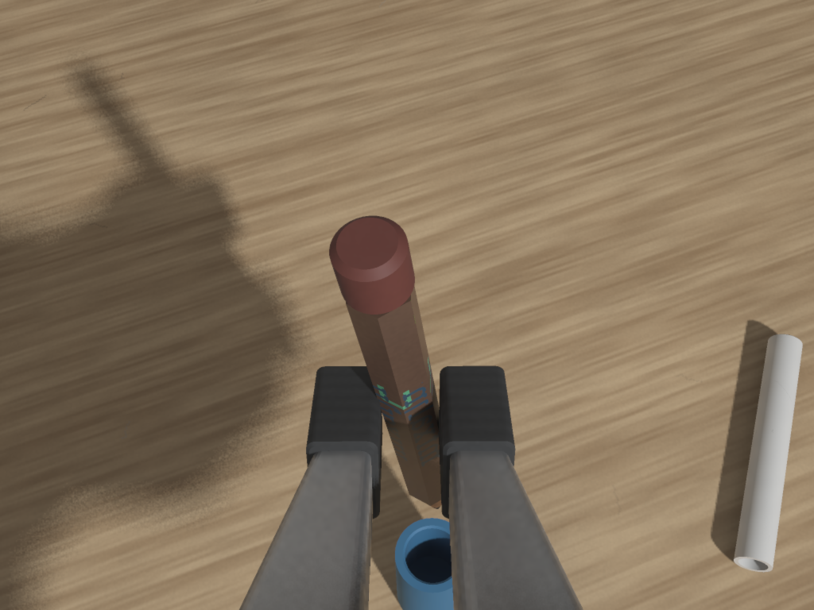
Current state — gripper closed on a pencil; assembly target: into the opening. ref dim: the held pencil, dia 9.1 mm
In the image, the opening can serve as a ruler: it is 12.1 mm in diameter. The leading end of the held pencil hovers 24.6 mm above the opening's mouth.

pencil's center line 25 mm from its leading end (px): (425, 461)

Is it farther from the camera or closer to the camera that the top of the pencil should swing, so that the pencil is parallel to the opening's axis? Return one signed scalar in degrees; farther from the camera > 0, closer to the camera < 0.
1

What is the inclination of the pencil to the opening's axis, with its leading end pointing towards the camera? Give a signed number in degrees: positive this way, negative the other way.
-1

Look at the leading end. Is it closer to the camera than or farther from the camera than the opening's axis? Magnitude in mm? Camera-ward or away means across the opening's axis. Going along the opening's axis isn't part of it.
2.6 mm farther

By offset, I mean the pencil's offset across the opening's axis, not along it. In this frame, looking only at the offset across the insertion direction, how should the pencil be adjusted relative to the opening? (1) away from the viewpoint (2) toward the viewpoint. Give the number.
2
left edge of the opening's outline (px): (405, 552)
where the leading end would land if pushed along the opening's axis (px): (434, 543)

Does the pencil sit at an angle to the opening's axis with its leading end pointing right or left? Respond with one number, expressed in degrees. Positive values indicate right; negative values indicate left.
6

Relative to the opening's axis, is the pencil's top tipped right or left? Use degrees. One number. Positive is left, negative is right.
6
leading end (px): (437, 507)
